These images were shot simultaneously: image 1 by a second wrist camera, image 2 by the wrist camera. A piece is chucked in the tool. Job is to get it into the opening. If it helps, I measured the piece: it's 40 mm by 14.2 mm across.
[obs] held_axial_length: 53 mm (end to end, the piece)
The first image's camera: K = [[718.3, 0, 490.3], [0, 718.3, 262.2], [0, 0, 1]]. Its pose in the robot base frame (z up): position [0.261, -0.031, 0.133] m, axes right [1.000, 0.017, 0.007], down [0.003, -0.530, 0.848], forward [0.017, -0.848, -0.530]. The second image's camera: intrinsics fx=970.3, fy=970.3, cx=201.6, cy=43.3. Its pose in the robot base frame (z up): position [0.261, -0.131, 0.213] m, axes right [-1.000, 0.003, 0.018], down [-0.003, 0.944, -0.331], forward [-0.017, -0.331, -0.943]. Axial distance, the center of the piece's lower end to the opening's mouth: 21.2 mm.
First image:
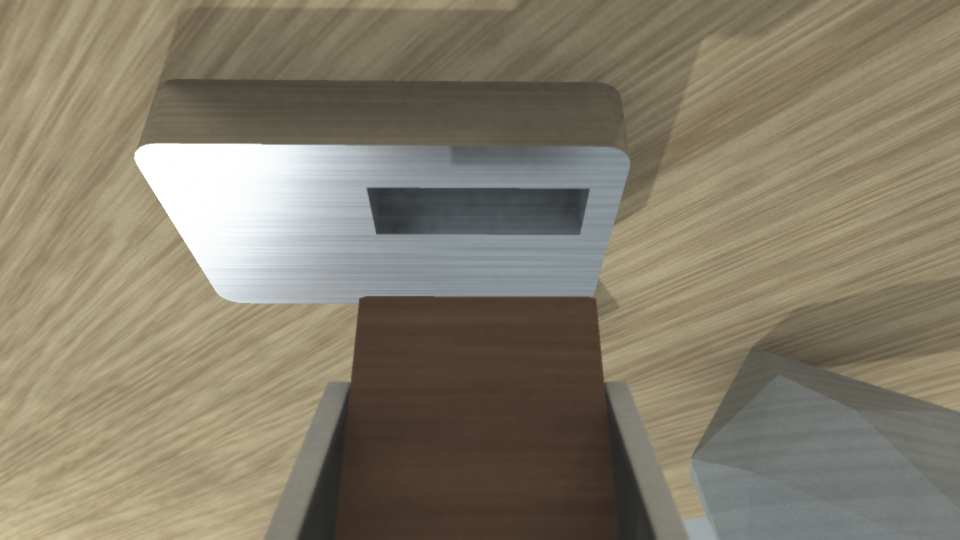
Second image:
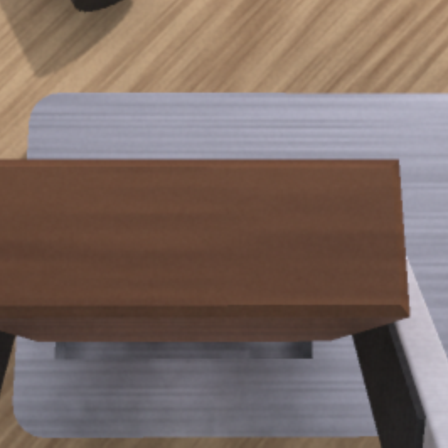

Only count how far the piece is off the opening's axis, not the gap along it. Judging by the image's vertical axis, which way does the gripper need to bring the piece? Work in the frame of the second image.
Down

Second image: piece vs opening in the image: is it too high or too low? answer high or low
high

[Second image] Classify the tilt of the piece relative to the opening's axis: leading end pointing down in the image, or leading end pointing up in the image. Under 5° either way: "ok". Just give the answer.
ok
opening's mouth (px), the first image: (478, 212)
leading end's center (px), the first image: (478, 313)
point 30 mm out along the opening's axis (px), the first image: (477, 355)
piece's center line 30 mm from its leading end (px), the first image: (477, 483)
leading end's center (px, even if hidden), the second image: (184, 289)
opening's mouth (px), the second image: (184, 309)
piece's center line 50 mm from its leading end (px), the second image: (184, 239)
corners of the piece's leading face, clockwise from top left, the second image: (51, 245), (317, 245), (320, 334), (46, 334)
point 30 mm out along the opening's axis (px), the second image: (184, 293)
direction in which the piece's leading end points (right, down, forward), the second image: [-0.02, 0.33, 0.94]
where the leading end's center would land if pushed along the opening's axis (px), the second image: (184, 301)
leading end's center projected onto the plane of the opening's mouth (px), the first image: (478, 216)
